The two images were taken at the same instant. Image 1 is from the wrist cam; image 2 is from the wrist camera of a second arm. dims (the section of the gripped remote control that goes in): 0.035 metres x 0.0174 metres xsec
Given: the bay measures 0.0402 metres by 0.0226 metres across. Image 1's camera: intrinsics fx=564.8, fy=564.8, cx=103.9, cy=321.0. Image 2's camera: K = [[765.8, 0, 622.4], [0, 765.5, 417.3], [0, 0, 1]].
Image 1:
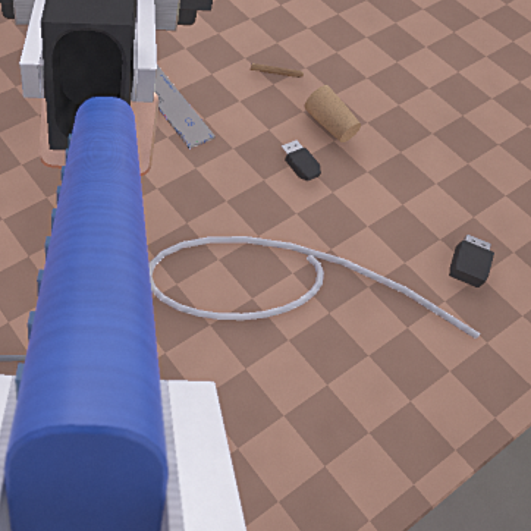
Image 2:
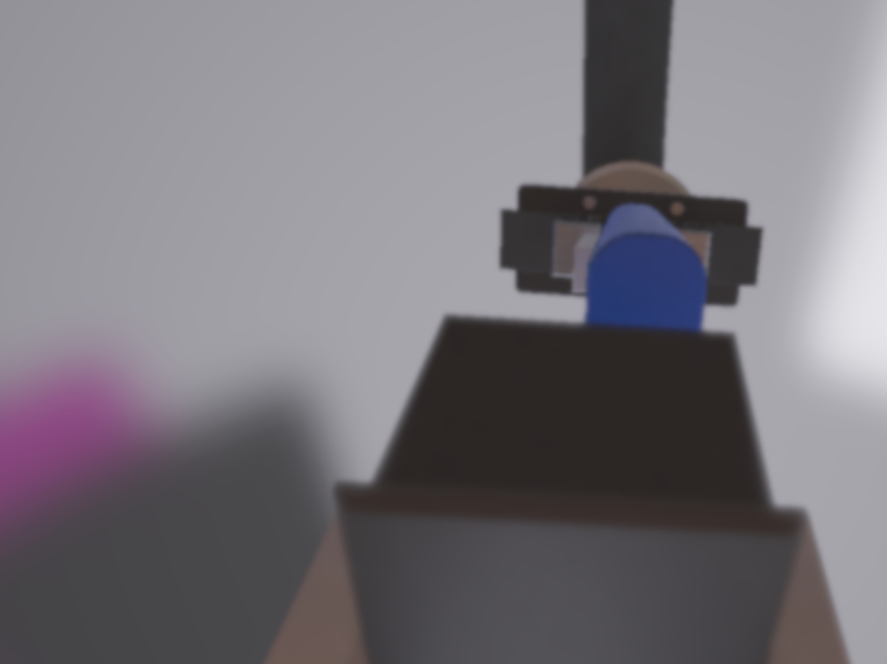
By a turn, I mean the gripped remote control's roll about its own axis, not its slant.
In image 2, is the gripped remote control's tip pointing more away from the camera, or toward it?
Toward
